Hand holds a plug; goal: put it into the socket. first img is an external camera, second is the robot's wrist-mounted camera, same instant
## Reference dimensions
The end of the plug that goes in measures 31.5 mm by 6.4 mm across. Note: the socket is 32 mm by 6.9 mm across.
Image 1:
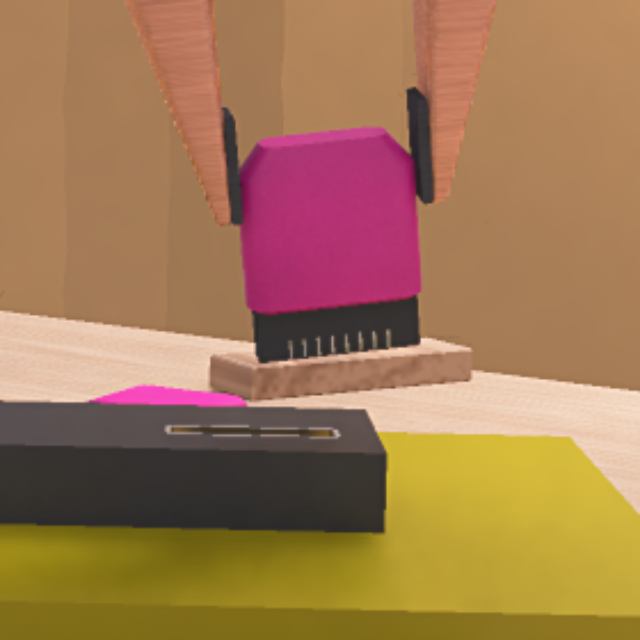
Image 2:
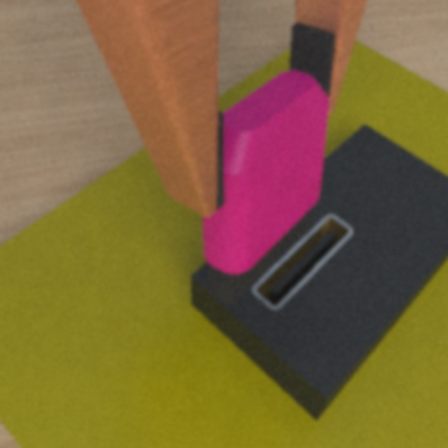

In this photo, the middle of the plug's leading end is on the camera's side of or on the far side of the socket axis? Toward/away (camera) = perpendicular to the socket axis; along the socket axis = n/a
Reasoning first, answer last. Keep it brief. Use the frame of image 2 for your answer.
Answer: Image 2: leading end at [263, 256], socket at [304, 259]
Image 1: leading end at [337, 349], socket at [252, 431]
Let g be the gap along the axis, d the offset away from image 2's camera, and s the offset to the right in image 2
s ≈ -10.0 mm
In image 2 it looks -2.0 mm out along the axis: 0.54 g + 0.84 d + 0.05 s = -2.0
In image 1 it looks 16.2 mm out along the axis: 0.98 g - 0.11 d + 0.17 s = 16.2
Solving: g = 16.8 mm, d = -12.6 mm
Final answer: camera's side
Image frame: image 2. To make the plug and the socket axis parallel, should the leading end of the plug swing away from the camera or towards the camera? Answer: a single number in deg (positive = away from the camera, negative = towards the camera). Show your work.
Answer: If it were straight, the plug would be seen about 32° from end-on
It's seen about 43° from end-on
Its upper end leans 43 - 32 = 11° away from the camera, so its leading end points towards the camera
Final answer: 11
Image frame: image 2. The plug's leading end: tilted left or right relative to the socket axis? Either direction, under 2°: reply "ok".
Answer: right
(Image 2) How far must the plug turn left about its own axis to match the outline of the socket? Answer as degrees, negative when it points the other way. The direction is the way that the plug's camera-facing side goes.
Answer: 5
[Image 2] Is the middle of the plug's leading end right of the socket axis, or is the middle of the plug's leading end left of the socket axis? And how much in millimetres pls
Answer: left, 10.0 mm
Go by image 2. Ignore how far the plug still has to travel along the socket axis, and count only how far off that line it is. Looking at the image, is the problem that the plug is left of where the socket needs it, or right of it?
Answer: It's left of it.
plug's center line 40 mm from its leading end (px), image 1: [323, 149]
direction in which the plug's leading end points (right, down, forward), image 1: [0.09, 0.97, 0.24]
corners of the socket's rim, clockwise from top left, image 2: [254, 290], [330, 216], [351, 230], [275, 307]
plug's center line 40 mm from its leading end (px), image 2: [269, 110]
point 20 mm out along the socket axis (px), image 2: [316, 214]
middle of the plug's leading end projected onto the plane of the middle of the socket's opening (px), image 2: [257, 292]
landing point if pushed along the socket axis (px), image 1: [335, 436]
